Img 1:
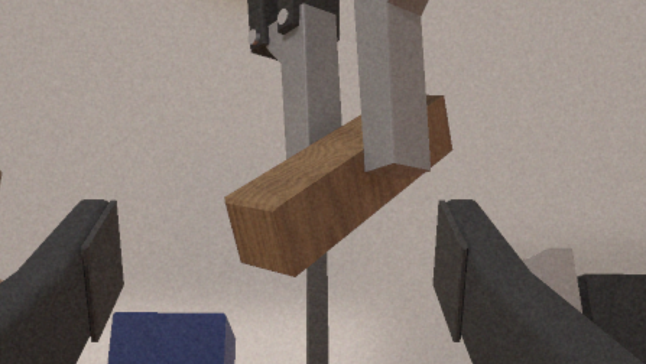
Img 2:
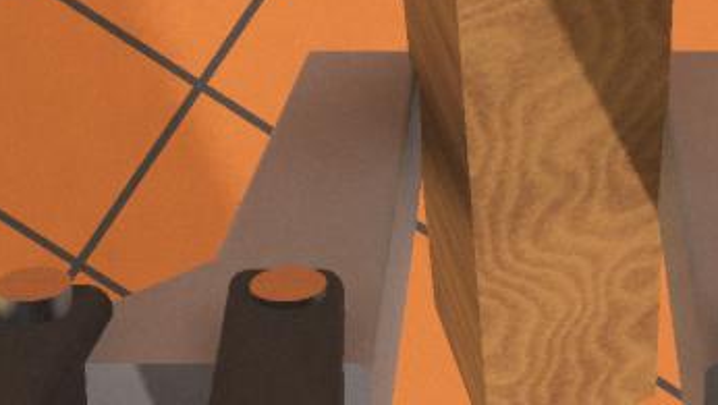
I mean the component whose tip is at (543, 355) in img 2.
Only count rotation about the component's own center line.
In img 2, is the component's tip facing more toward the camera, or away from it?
away
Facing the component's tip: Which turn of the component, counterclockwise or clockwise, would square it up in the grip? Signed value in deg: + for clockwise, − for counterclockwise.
-20
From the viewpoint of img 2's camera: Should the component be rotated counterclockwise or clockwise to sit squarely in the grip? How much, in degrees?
20° clockwise
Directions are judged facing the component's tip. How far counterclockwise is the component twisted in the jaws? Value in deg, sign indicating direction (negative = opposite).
-20
